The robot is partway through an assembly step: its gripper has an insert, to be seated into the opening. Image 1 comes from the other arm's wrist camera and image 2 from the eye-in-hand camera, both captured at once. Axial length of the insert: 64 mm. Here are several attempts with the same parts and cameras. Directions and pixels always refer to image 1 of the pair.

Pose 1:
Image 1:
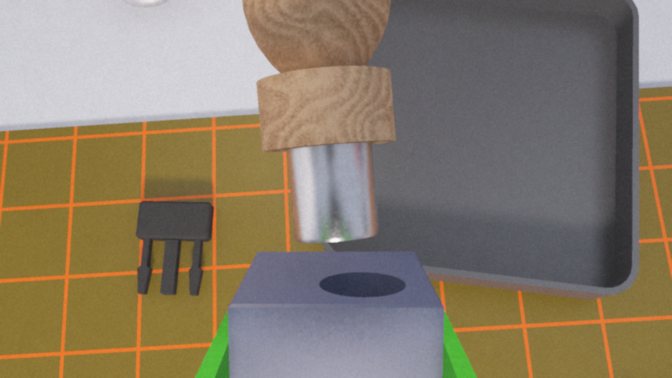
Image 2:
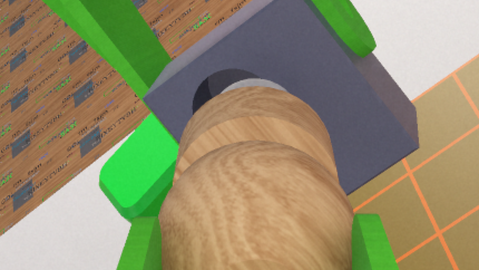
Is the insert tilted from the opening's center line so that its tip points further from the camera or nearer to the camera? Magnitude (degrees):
6° nearer

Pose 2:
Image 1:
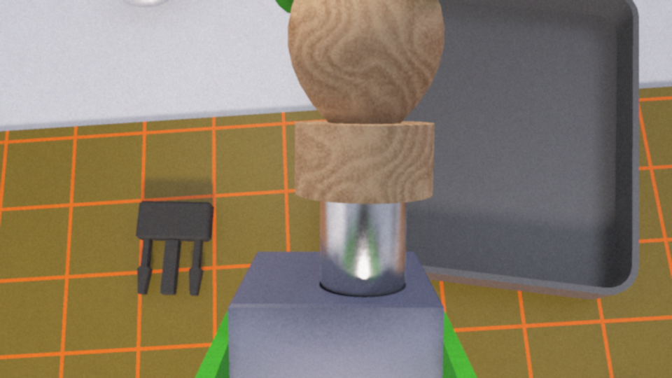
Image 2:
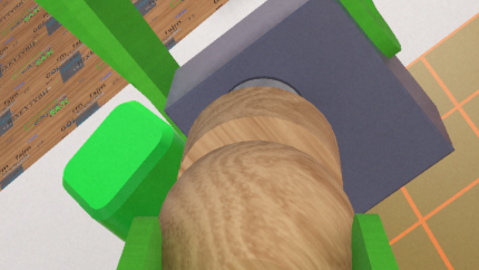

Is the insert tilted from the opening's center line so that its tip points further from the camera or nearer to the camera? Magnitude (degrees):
0°

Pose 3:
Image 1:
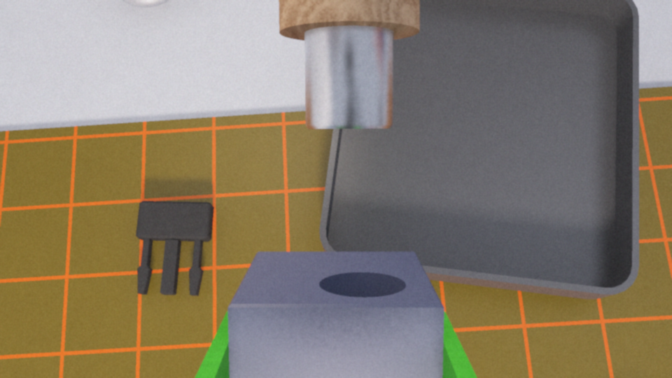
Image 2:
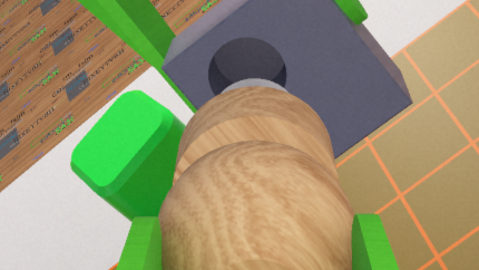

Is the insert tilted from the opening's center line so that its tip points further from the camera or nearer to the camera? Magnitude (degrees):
2° nearer

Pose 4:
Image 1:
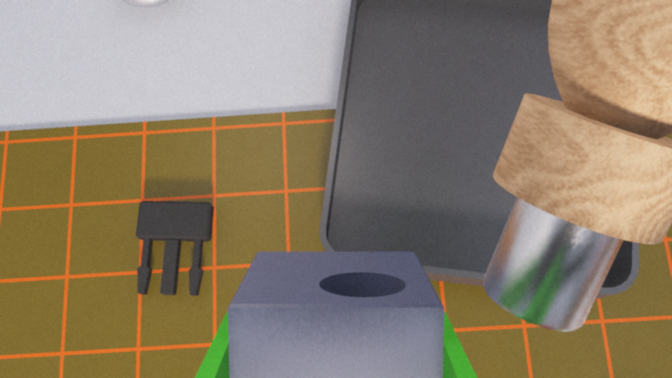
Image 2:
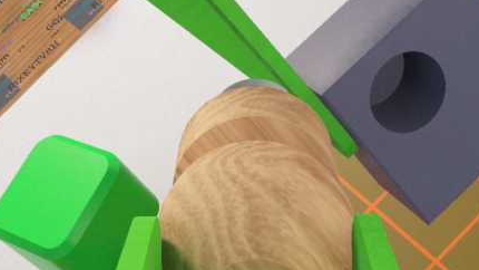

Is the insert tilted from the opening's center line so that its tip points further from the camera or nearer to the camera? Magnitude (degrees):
7° further

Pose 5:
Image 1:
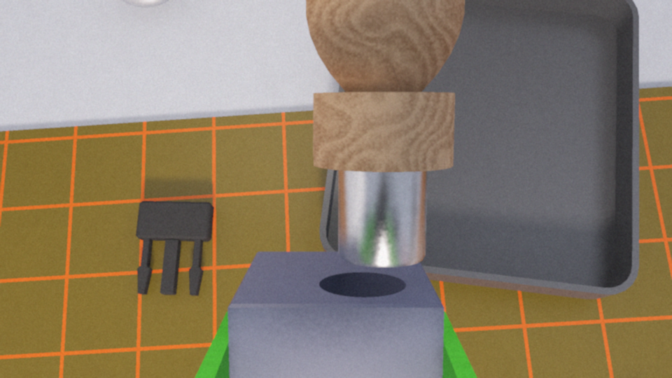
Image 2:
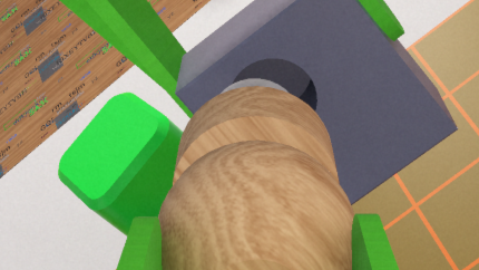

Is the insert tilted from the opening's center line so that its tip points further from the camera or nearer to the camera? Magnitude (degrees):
0°
